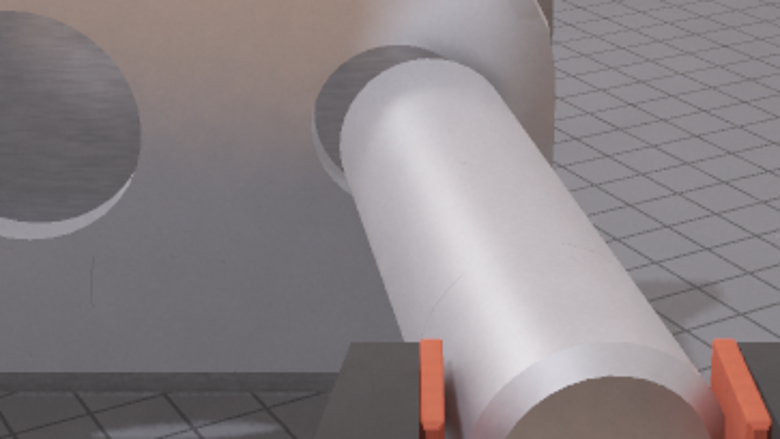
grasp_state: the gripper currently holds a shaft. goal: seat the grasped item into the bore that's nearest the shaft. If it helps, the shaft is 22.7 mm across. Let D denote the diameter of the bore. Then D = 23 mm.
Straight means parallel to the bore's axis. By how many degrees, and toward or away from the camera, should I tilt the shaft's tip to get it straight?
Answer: 3 degrees, toward the camera.

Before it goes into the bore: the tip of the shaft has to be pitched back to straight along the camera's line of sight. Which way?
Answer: Toward the lens

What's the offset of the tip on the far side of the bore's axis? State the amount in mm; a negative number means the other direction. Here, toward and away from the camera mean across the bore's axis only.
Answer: 0.7

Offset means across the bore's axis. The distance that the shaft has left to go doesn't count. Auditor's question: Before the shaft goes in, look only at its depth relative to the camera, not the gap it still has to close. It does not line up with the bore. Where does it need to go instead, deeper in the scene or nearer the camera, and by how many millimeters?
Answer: Nearer the camera, 0.7 mm
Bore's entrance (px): (398, 128)
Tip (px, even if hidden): (423, 138)
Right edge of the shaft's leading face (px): (493, 136)
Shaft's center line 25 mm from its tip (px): (458, 204)
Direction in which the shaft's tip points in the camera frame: [-0.16, -0.33, 0.93]
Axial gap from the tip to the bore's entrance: 1.7 mm
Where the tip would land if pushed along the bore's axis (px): (423, 133)
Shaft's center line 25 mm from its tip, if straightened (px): (423, 214)
